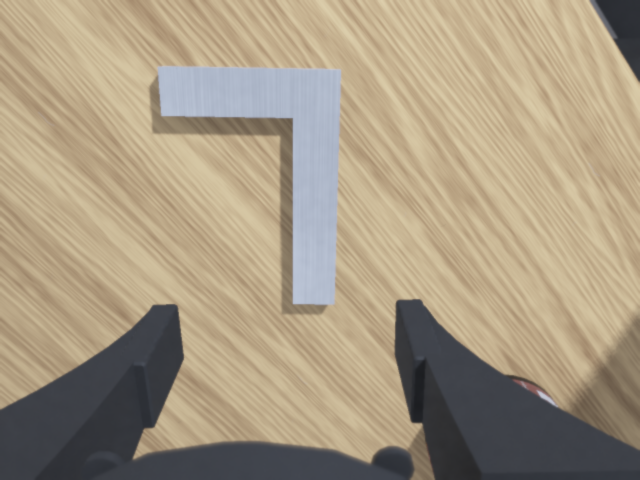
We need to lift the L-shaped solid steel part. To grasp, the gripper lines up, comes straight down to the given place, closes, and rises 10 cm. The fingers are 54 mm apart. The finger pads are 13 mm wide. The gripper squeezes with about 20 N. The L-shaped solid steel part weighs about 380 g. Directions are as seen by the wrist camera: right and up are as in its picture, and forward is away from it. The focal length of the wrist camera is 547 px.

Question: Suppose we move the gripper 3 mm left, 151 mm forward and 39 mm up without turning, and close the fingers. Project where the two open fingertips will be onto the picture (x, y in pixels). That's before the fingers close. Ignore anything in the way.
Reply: (248, 210) and (350, 208)

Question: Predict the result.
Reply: It's held firmly, and lifts cleanly.

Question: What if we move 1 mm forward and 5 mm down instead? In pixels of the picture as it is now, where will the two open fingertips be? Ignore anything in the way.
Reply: (183, 350) and (394, 346)

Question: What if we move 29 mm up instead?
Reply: (181, 215) and (394, 211)

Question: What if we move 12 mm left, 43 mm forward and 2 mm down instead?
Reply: (179, 316) and (342, 313)

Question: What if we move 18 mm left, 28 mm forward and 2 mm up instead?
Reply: (144, 310) and (321, 306)

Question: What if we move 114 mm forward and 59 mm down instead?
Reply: (244, 418) and (361, 416)

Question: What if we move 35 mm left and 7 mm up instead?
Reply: (43, 304) and (255, 299)

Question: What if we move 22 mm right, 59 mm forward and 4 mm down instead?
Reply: (282, 315) and (432, 312)

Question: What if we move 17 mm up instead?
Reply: (181, 265) and (394, 261)
